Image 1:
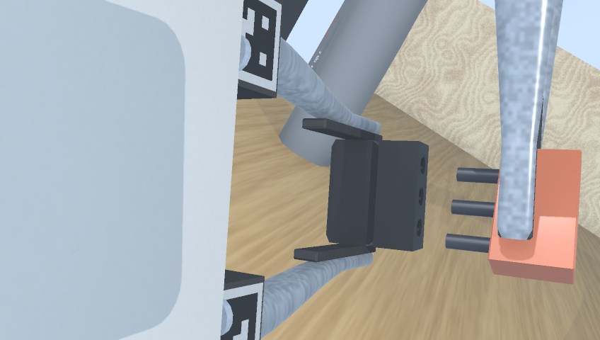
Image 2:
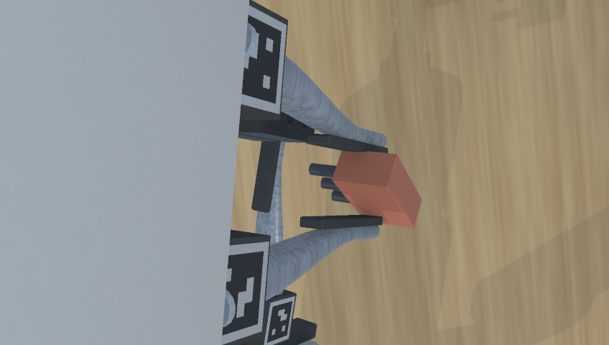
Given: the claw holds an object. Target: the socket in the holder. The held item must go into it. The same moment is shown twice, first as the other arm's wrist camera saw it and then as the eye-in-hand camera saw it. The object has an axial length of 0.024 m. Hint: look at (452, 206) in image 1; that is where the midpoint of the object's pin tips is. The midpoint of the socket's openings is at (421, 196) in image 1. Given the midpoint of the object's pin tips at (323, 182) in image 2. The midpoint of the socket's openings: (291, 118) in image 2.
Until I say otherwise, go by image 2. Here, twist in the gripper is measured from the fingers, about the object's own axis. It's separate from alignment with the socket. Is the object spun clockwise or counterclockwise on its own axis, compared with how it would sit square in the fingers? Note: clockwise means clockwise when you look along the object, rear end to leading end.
Clockwise
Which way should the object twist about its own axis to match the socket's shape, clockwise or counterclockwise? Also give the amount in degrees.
25° counterclockwise
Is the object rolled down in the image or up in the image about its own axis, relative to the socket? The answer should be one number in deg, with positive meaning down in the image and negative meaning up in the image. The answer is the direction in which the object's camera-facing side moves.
-25
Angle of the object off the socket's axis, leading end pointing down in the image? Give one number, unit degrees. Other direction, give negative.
-2
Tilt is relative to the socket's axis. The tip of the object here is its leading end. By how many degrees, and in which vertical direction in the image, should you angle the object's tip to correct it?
2° down
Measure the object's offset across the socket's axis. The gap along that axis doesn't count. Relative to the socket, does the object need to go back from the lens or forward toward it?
Forward toward the lens, 0.7 mm.
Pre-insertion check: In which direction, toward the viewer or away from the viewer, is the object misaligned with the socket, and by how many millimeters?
Away from the viewer, 0.7 mm
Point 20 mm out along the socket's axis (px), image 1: (504, 201)
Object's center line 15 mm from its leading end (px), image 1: (526, 212)
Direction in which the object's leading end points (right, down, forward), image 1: [-0.88, -0.05, 0.47]
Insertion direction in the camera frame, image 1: [-0.90, -0.05, 0.43]
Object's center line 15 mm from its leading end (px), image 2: (372, 189)
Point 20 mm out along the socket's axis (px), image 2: (354, 119)
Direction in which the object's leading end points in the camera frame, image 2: [-0.86, -0.11, 0.50]
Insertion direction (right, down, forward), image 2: [-0.86, -0.06, 0.51]
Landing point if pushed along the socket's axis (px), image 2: (289, 180)
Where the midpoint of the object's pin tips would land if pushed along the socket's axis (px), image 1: (402, 203)
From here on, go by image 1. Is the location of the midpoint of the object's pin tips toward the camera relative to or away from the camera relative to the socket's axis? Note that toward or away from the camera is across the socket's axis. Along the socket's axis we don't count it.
Toward
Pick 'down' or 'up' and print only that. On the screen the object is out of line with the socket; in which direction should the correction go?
up
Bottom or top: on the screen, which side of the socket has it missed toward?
bottom
